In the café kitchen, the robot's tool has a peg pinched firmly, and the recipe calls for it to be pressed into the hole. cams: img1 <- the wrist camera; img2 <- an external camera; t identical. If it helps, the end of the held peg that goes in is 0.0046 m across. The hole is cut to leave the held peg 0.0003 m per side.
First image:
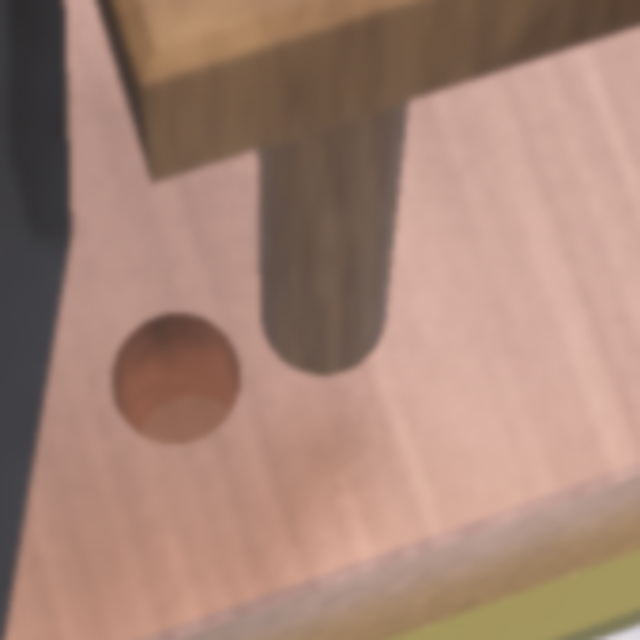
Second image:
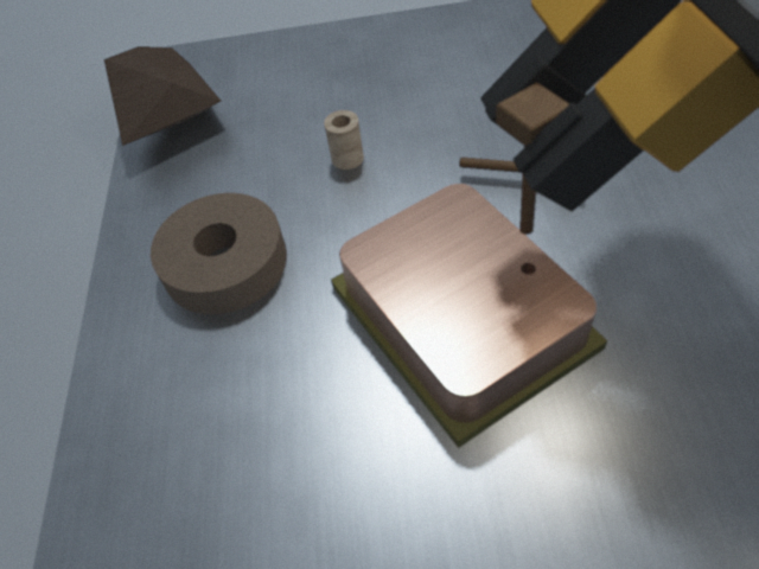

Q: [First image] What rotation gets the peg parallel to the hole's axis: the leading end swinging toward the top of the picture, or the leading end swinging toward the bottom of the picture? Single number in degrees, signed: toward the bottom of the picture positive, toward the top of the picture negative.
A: -1.7
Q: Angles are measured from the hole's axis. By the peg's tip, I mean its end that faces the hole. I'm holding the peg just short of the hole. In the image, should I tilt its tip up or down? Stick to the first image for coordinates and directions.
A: Up
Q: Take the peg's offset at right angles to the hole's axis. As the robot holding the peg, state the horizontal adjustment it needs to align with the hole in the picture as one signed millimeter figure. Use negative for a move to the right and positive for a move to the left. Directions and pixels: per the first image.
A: +6.0 mm
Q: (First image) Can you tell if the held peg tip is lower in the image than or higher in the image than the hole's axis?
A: Lower
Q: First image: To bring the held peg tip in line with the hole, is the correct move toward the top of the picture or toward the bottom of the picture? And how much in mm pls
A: Up, 0.7 mm
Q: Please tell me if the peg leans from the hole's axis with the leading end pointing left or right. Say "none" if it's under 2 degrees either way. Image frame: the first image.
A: none
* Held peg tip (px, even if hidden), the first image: (323, 316)
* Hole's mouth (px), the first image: (176, 378)
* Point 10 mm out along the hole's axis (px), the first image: (162, 314)
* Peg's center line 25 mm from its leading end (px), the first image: (333, 78)
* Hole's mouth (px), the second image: (528, 268)
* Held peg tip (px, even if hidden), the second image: (526, 231)
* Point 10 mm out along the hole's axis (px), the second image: (530, 249)
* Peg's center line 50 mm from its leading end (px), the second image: (534, 105)
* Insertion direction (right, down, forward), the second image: [0.10, 0.60, 0.79]
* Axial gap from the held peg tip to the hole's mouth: 12.4 mm
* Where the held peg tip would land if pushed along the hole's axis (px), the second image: (523, 255)
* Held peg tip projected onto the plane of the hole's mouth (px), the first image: (326, 395)
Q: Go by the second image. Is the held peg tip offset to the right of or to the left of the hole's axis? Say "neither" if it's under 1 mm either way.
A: Left
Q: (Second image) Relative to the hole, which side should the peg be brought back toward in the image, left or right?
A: Right
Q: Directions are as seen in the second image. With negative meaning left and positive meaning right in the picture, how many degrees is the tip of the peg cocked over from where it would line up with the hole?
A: 2.1°
